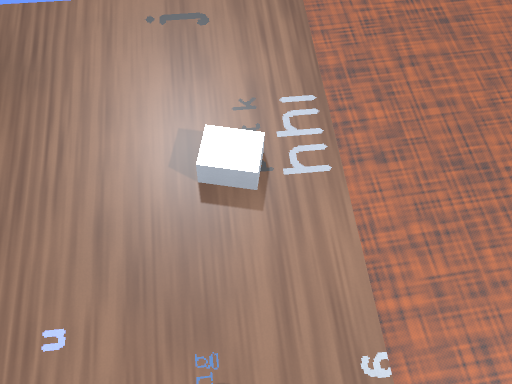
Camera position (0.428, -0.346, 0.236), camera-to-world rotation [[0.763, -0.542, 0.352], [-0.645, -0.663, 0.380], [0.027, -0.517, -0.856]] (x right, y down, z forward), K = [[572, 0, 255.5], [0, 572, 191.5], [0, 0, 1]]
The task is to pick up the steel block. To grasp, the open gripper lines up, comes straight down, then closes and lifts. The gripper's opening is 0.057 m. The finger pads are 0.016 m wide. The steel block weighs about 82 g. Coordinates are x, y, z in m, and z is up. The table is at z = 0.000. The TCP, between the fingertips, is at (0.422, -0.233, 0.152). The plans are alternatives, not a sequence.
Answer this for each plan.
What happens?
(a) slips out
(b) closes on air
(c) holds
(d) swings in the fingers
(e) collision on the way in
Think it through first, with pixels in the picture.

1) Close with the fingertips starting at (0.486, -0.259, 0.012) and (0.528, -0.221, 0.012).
Open fingertips: (212, 254) and (234, 147)
Their height above the table: 0.012 m
Way in: a finger hits the steel block at (221, 141).
Answer: e

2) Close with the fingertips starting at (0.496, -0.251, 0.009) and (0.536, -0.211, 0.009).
Open fingertips: (220, 231) and (233, 129)
Their height above the table: 0.009 m
Way in: clear.
The fingers overlap it by 0.007 m from their tips.
Width at the pads: 0.023 m
Once gripped, the pads press on it head-on.
Weight: about 82 g
Center of mass: (231, 157), 0.000 m horizontally from the middle of where it's gripped
The pads can hold that.
Answer: c

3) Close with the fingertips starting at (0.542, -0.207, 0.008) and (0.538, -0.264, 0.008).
Open fingertips: (238, 120) and (309, 200)
Their height above the table: 0.008 m
Way in: clear.
The fingers overlap it by 0.007 m from their tips.
They meet a corner or a slope.
That's too steep for friction to hold.
Answer: a

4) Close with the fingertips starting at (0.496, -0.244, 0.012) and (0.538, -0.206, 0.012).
Open fingertips: (209, 217) and (230, 118)
Their height above the table: 0.012 m
Way in: clear.
The fingers overlap it by 0.003 m from their tips.
Width at the pads: 0.023 m
Once gripped, the pads press on it head-on.
Weight: about 82 g
Center of mass: (231, 157), 0.004 m horizontally from the middle of where it's gripped
The pads can hold that.
Answer: c

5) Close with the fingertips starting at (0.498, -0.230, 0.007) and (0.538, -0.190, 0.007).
Open fingertips: (194, 200) and (209, 105)
Their height above the table: 0.007 m
Way in: clear.
The fingers overlap it by 0.009 m from their tips.
Width at the pads: 0.023 m
Once gripped, the pads press on it head-on.
Weight: about 82 g
Center of mass: (231, 157), 0.012 m horizontally from the middle of where it's gripped
The pads can hold that.
Answer: c

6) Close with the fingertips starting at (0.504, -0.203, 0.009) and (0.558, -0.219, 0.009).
Open fingertips: (170, 153) and (277, 116)
Their height above the table: 0.009 m
Way in: clear.
The fingers overlap it by 0.006 m from their tips.
They meet a corner or a slope.
That's too steep for friction to hold.
Answer: a
